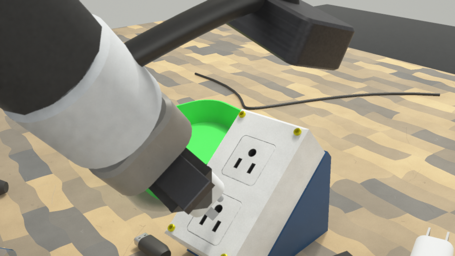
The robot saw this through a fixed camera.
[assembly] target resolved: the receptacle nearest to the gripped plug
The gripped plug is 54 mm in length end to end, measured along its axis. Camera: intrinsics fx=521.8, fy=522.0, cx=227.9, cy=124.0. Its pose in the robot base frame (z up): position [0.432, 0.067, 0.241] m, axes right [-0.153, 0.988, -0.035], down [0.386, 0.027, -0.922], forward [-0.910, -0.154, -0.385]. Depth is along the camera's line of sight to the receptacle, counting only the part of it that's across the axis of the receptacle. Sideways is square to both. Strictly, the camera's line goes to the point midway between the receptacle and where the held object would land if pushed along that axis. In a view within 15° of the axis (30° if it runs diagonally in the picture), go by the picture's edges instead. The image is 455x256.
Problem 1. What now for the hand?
Tilt the gripped plug's rear end 6° away from the camera, pivoting on its tip. Twist it 13° counterclockwise, as seen from its rear end. Move the gripped plug 6 mm down in the image and 2 mm away from the camera. Then slide it straight in.
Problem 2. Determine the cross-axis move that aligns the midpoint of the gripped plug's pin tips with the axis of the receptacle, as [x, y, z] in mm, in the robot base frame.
[1.9, -4.7, -3.5]
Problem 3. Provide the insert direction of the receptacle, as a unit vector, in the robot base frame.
[-0.52, 0.37, -0.77]
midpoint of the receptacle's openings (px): (213, 216)
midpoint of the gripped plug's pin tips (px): (214, 205)
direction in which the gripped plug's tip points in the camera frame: [0.39, 0.49, 0.78]
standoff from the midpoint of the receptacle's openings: 9 mm
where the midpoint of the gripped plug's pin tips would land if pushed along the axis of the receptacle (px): (220, 210)
